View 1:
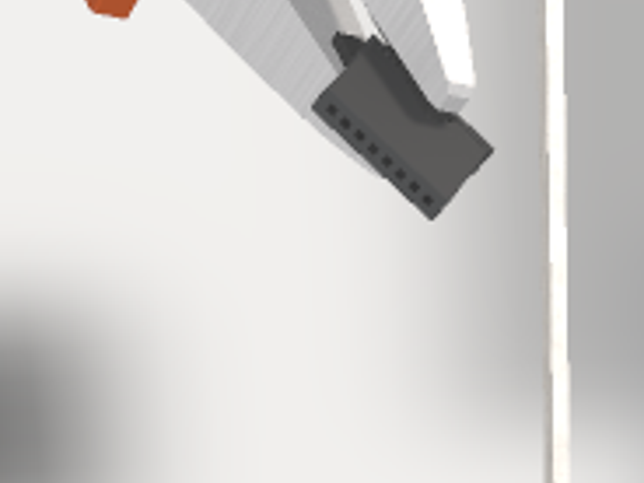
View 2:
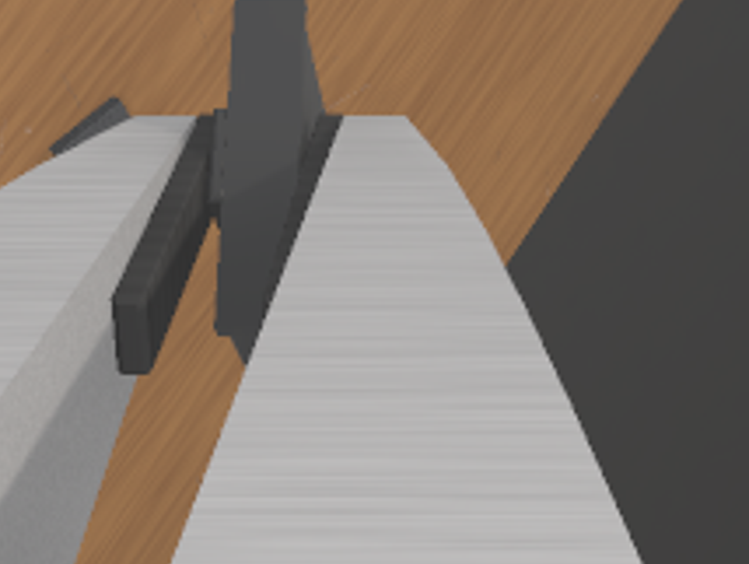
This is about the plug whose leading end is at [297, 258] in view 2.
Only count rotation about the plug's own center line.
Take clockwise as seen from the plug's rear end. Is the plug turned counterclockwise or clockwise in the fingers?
Counterclockwise
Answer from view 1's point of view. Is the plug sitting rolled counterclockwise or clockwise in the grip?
Clockwise
